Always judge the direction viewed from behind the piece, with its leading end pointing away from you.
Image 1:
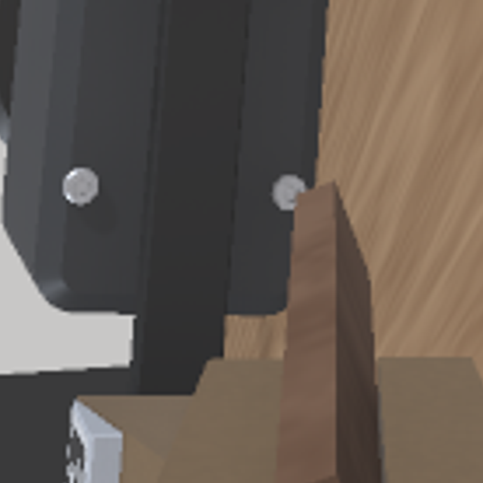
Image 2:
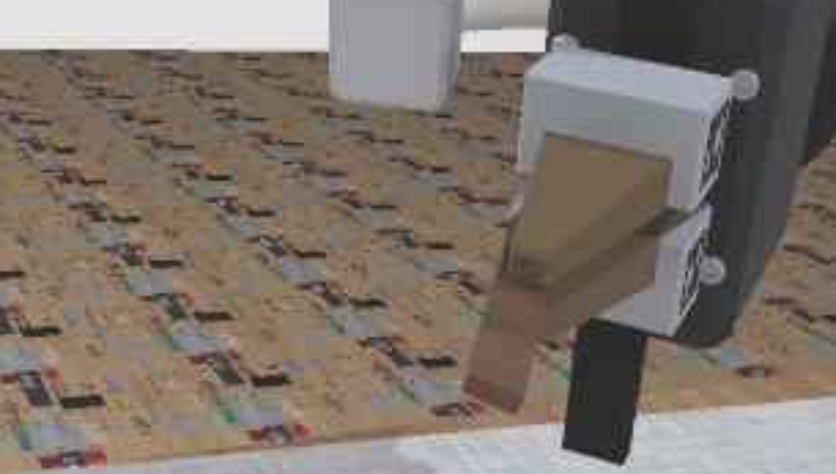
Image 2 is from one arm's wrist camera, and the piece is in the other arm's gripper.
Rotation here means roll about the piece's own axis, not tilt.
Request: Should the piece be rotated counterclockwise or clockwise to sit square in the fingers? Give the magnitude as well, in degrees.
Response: 19° clockwise
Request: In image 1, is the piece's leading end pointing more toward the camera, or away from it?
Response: away
